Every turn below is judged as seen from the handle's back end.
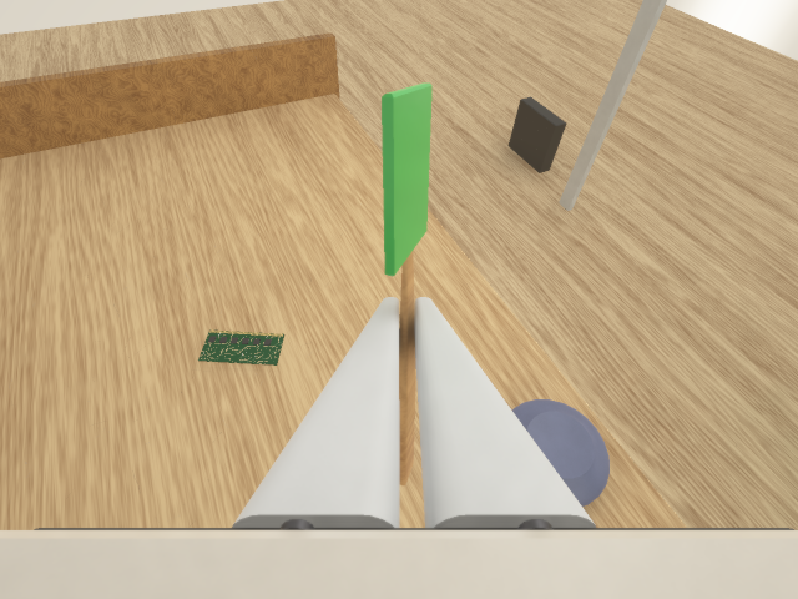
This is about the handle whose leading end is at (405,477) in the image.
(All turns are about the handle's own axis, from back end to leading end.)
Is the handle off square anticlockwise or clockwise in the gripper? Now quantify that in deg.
18° clockwise
